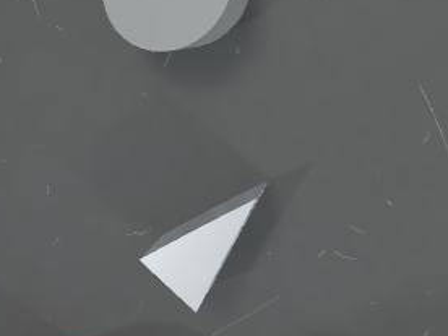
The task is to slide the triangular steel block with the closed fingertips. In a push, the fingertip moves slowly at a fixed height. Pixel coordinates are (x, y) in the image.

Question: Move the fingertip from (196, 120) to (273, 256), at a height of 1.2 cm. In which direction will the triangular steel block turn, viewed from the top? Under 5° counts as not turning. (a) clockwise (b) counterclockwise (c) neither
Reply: a
